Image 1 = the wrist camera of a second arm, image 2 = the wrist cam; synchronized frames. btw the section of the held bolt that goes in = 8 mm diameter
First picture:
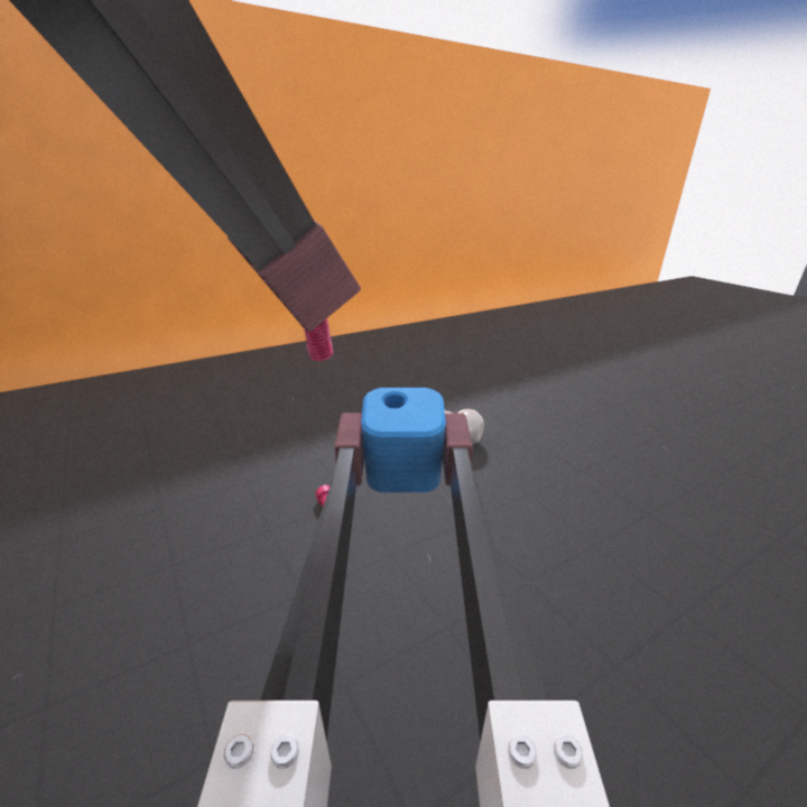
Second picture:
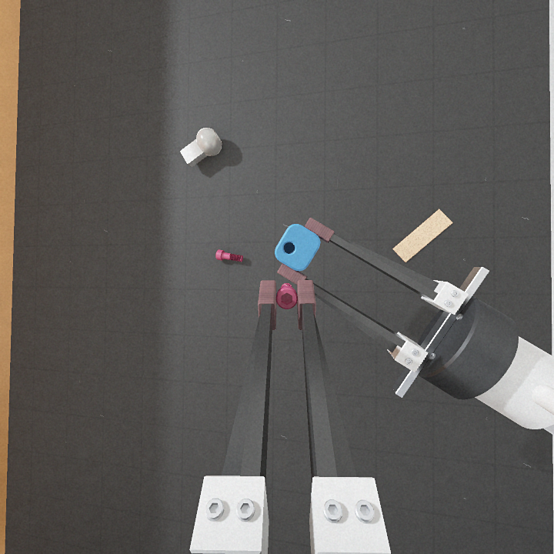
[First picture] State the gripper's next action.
Shift the held bolt 25 mm right and 9 mm away from the camera. Then guide it straight in.
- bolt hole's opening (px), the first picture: [394, 399]
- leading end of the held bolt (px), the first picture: [321, 354]
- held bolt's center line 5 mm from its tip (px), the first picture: [318, 341]
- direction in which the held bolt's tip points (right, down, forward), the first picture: [0.03, 0.75, 0.66]
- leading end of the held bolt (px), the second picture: [286, 288]
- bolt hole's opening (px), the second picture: [289, 248]
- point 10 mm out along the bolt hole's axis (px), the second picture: [289, 248]
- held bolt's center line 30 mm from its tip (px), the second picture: [286, 298]
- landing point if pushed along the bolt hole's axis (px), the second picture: [286, 282]
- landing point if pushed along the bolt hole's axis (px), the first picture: [330, 420]
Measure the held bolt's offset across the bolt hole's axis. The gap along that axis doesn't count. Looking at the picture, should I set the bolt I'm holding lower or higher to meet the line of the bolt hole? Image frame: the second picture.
higher
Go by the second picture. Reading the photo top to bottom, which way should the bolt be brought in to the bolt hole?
Toward the top
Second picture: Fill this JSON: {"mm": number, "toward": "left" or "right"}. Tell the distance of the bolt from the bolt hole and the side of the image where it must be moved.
{"mm": 2, "toward": "right"}
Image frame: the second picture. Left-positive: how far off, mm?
2 mm
